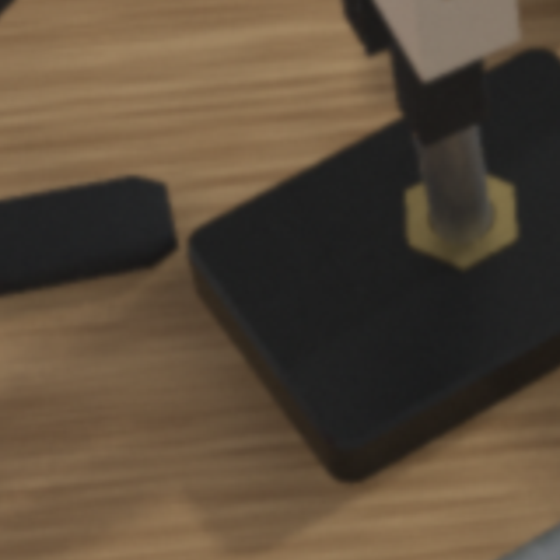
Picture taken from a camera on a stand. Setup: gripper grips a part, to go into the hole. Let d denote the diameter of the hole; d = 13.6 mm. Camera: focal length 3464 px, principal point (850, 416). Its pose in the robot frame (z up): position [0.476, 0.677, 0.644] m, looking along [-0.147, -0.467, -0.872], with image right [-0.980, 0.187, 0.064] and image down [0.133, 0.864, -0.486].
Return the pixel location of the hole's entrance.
(461, 214)
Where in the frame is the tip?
(461, 217)
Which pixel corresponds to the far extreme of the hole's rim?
(459, 186)
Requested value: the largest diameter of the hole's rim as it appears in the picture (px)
69 px
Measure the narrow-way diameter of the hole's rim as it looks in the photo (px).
57 px
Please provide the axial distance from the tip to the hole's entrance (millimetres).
2.1 mm
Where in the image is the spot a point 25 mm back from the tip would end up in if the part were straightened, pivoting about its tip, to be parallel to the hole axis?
(457, 147)
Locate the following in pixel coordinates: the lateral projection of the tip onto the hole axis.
(460, 209)
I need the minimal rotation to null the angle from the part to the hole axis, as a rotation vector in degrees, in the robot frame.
[1, -4, 0]
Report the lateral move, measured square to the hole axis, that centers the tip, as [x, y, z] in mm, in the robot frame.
[-0.1, -2.0, 0.0]
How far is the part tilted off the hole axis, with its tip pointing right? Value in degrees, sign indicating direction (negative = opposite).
4
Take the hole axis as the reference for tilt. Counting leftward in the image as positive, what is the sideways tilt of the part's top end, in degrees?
4°
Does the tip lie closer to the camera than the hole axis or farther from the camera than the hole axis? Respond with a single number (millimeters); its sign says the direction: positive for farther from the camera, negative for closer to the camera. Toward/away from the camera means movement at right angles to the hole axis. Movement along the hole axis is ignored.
-2.0
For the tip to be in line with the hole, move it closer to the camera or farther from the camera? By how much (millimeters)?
farther, 2.0 mm
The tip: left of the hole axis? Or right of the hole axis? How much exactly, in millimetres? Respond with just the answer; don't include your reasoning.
right, 0.1 mm
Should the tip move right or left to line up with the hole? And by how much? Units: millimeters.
left, 0.1 mm
